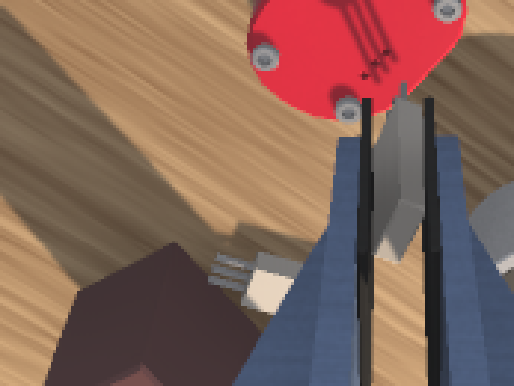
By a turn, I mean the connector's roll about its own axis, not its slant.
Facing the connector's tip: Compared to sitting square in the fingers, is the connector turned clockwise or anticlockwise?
Anticlockwise
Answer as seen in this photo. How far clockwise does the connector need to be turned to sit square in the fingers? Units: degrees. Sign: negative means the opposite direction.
-24
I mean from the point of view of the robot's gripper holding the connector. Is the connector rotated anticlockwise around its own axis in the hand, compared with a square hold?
No
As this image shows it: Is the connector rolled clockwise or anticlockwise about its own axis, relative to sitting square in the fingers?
Clockwise
